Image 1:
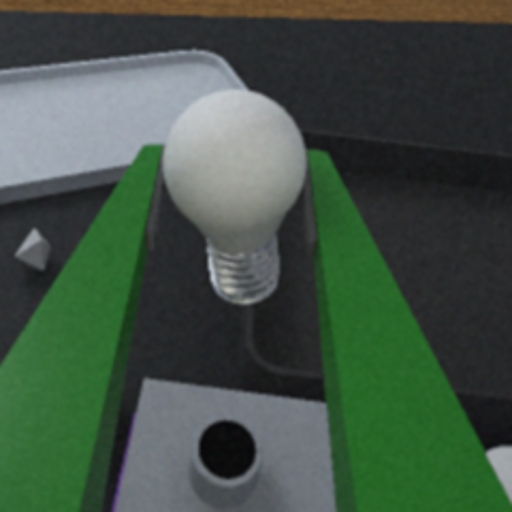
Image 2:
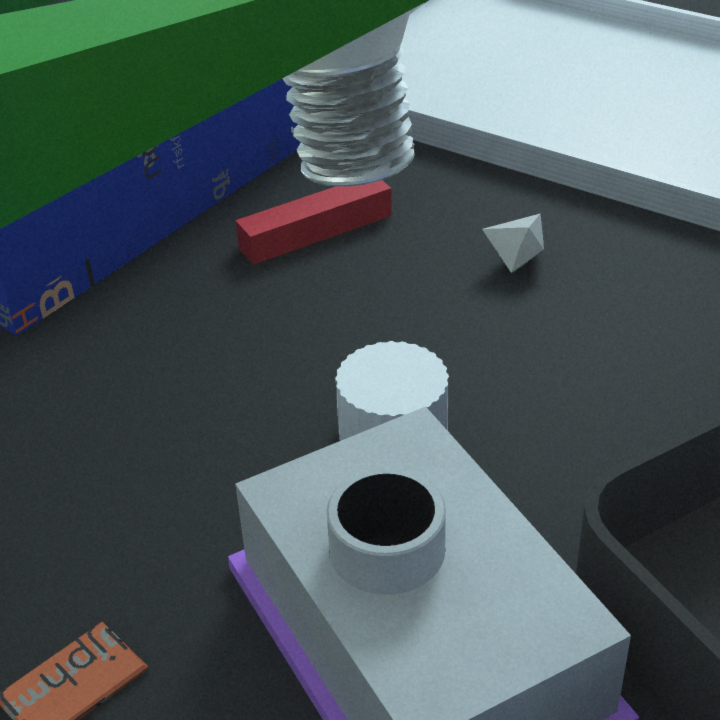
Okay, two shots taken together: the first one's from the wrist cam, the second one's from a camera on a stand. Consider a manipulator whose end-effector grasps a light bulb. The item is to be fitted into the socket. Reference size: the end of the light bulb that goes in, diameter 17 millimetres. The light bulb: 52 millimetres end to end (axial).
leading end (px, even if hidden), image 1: (245, 278)

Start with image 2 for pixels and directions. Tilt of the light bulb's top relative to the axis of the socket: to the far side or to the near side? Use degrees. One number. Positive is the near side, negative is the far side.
-9

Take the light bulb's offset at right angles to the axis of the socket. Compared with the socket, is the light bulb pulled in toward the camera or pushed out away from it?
Pushed out

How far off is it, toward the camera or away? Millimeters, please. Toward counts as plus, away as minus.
-2.1 mm

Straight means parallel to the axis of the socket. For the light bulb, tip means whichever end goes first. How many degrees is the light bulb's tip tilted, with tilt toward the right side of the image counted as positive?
6°
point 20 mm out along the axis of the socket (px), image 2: (383, 427)
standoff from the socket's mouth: 69.9 mm
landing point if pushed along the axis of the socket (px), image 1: (216, 451)
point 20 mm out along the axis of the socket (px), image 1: (235, 404)
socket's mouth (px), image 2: (386, 508)
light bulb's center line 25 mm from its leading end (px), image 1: (238, 201)
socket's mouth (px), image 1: (227, 448)
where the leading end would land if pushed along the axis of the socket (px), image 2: (370, 500)
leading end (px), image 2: (358, 163)
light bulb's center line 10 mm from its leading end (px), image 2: (347, 97)
